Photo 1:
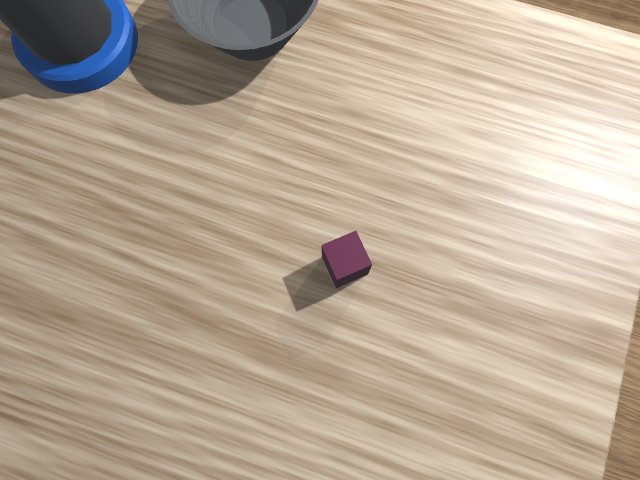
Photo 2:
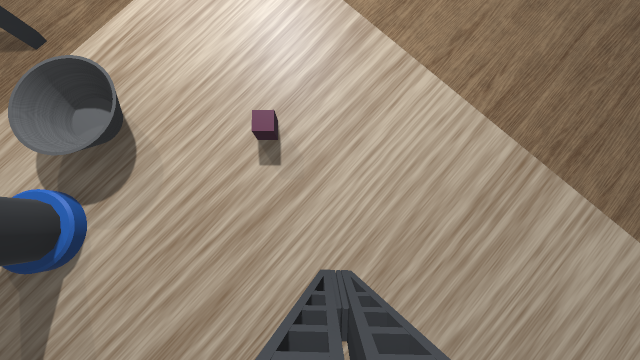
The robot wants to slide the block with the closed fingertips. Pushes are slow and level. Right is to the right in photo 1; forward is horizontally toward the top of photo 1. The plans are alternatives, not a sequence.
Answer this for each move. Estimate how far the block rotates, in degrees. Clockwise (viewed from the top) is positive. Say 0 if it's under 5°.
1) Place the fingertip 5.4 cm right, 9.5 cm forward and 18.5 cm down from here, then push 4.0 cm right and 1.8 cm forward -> 0
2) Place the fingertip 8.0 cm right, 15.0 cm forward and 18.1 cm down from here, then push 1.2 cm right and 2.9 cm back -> -23
